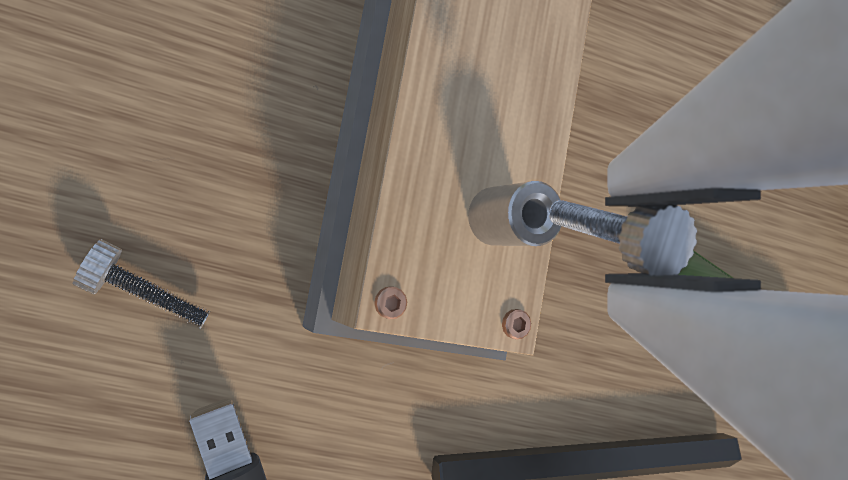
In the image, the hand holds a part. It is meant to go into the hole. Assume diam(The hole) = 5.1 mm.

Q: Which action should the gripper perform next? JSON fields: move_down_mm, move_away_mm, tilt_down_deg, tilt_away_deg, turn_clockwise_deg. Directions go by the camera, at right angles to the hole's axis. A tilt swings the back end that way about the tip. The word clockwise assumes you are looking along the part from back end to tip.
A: {"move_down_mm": 0.0, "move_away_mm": 1.0, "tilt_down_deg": -12, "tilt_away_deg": -1, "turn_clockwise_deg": 0}
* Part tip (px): (558,212)
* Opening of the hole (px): (537,213)
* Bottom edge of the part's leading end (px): (557,224)
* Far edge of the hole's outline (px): (550,212)
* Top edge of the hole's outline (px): (536,198)
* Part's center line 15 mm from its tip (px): (622,230)
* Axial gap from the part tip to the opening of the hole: 7.5 mm
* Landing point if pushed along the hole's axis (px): (532,213)
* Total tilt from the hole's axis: 12°
